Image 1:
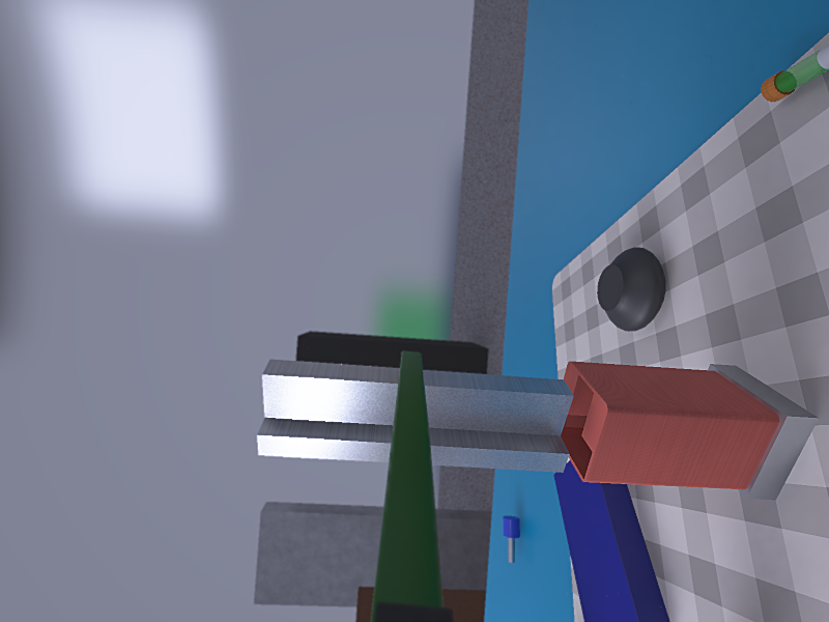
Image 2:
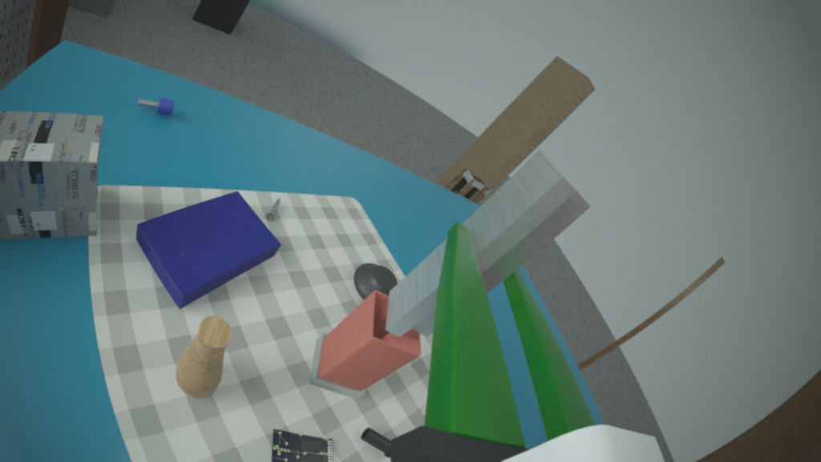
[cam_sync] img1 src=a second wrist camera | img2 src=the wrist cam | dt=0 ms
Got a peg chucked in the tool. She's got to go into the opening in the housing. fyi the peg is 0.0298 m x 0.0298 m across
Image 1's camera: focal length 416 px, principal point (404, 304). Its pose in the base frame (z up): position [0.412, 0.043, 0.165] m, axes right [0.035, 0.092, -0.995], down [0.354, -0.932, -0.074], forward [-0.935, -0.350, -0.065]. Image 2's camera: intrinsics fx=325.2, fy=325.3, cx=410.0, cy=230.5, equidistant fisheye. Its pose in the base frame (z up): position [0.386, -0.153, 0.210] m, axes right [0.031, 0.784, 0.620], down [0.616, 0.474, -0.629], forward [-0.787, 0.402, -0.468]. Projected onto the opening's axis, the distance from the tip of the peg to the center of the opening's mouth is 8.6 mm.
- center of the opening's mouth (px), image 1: (576, 418)
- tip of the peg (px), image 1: (559, 417)
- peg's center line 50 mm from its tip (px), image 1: (438, 409)
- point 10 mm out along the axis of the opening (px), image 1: (552, 416)
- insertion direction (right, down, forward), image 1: [1.00, 0.07, 0.06]
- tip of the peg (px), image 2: (408, 320)
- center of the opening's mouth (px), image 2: (397, 322)
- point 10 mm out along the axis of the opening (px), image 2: (407, 315)
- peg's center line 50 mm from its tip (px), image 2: (468, 272)
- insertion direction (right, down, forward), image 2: [-0.62, 0.63, 0.47]
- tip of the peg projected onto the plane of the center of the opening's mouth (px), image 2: (399, 327)
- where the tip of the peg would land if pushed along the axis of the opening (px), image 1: (579, 418)

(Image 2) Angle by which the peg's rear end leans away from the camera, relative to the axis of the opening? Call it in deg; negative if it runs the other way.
1

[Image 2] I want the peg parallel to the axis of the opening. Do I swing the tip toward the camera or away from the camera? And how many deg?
away, 1 degree

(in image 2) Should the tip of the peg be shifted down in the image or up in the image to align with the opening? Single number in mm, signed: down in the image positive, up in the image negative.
-2.9

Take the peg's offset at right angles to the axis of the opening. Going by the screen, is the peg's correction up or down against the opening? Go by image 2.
The correction is up on the screen.

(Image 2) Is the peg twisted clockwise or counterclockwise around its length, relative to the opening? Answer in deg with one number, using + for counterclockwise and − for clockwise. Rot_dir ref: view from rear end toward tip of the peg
-5

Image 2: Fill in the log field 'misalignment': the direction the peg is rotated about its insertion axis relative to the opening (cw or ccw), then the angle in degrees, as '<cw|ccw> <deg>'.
cw 5

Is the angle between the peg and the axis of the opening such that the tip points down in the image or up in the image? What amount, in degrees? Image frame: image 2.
0 degrees
